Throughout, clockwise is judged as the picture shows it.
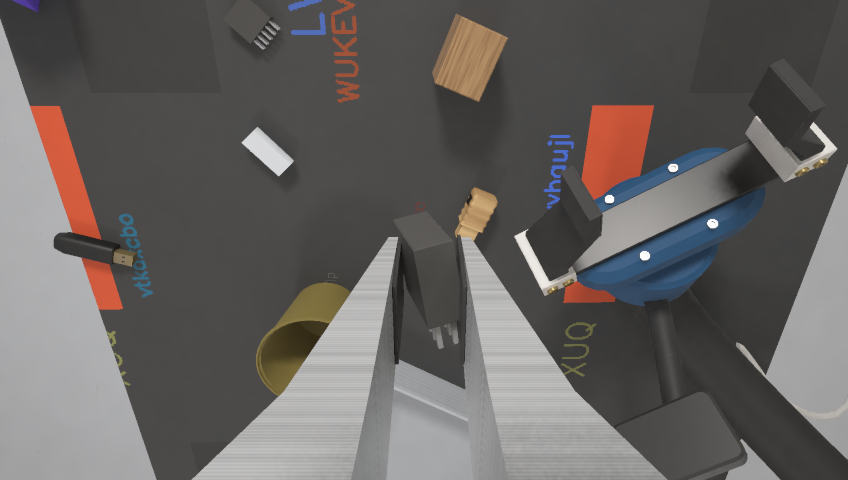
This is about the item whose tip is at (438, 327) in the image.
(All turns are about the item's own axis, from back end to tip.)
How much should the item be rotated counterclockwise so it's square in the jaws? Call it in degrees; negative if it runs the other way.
-16

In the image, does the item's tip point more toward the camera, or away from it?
away
